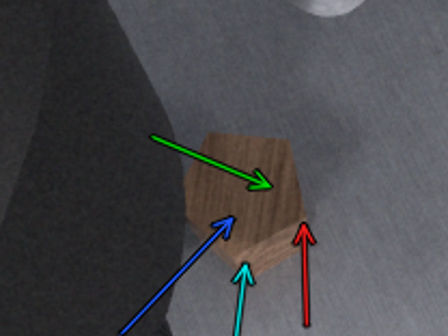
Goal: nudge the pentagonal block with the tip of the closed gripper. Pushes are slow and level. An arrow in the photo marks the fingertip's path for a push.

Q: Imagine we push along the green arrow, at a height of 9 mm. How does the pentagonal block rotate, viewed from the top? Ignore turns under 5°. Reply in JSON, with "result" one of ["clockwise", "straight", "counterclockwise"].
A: {"result": "clockwise"}
